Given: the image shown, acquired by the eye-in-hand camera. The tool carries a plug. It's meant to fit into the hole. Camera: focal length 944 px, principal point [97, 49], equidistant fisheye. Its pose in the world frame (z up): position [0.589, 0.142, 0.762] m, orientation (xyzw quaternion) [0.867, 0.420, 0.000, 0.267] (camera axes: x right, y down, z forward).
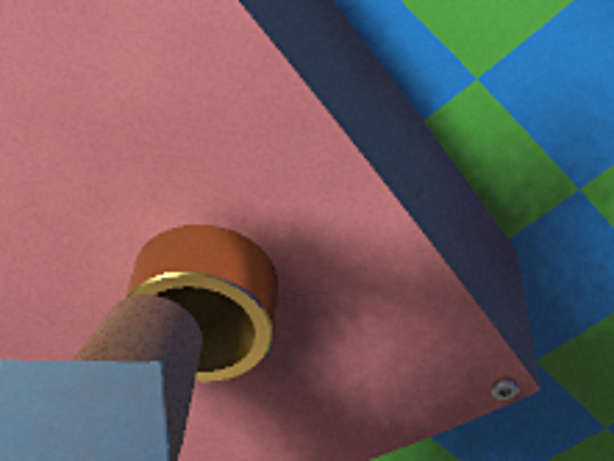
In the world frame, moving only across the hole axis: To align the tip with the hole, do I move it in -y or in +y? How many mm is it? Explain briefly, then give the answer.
Move right ≈ 6.3 mm, along [0.74, 0.67, 0.00]
Move away from the camera ≈ 8.6 mm, along [0.67, -0.74, 0.00]
y: 6.3 × 0.67 + 8.6 × -0.74 = -2.1 mm
=> 2.1 mm -y
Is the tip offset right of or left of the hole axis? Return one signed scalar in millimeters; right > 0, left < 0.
-6.3
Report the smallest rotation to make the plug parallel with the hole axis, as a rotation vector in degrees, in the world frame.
[-2, 7, 0]
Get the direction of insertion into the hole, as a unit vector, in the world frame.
[0.00, 0.00, -1.00]
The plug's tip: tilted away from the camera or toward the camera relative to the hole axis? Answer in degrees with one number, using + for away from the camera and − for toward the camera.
3
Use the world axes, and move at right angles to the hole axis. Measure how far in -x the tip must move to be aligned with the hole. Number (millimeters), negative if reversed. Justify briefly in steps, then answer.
Move right ≈ 6.3 mm, along [0.74, 0.67, 0.00]
Move away from the camera ≈ 8.6 mm, along [0.67, -0.74, 0.00]
x: 6.3 × 0.74 + 8.6 × 0.67 = 10.4 mm
=> -10.4
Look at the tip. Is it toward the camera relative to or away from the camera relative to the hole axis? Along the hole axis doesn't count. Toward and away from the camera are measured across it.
Toward
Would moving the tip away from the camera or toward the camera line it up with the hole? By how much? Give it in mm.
8.6 mm away
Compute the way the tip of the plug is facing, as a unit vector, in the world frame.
[0.11, 0.04, -0.99]
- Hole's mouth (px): [195, 331]
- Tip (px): [154, 333]
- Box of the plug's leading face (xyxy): [107, 294, 202, 369]
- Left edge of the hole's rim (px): [136, 318]
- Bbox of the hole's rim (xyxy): [135, 286, 255, 371]
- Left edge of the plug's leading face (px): [108, 318]
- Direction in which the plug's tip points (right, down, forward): [0.33, -0.40, 0.86]
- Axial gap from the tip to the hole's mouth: 10.8 mm
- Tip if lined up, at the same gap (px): [185, 377]
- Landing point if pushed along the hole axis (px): [166, 287]
